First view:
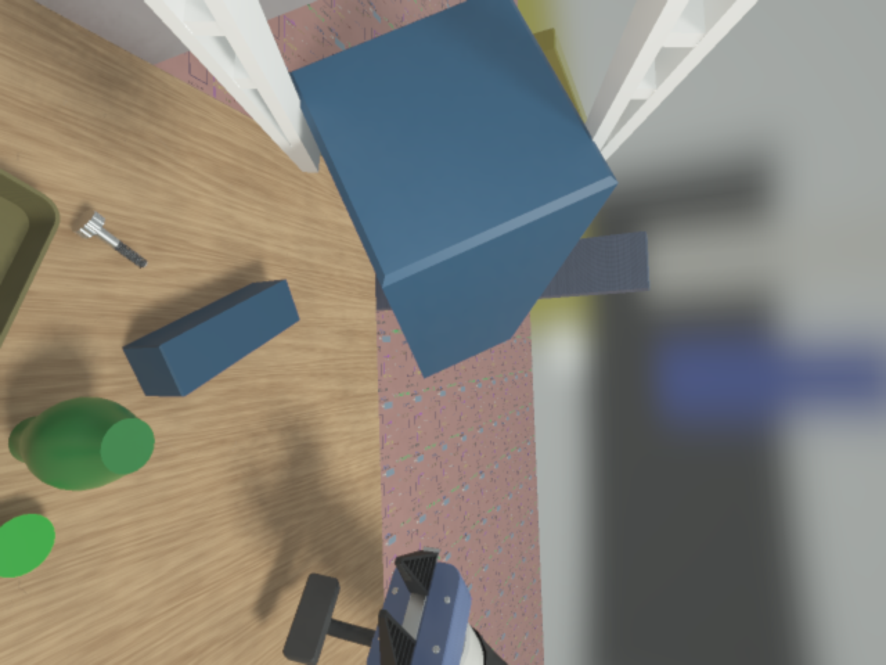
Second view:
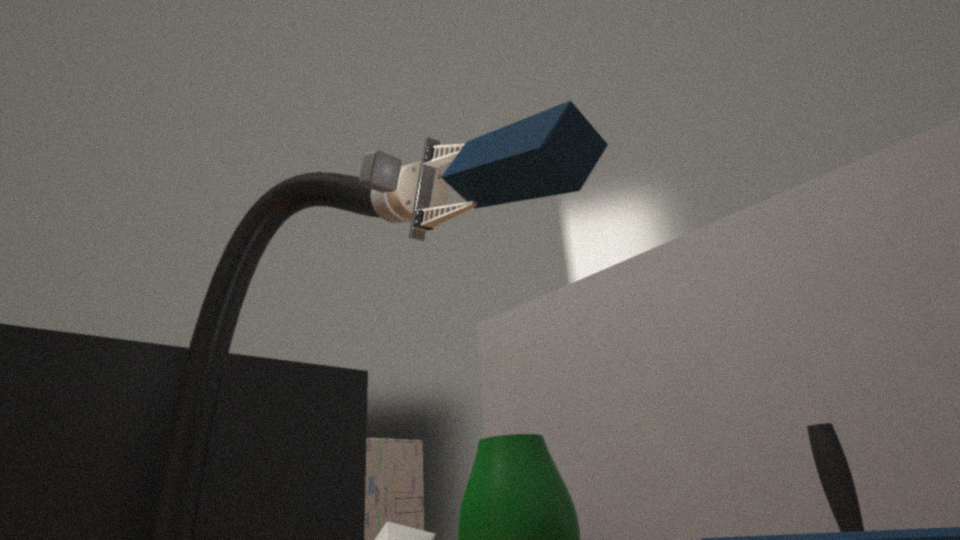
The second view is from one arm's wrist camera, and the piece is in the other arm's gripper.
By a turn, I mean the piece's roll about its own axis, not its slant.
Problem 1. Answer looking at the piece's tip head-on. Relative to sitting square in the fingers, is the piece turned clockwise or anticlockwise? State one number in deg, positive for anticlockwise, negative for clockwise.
-26.9

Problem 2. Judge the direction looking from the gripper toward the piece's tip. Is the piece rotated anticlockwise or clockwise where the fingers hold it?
anticlockwise
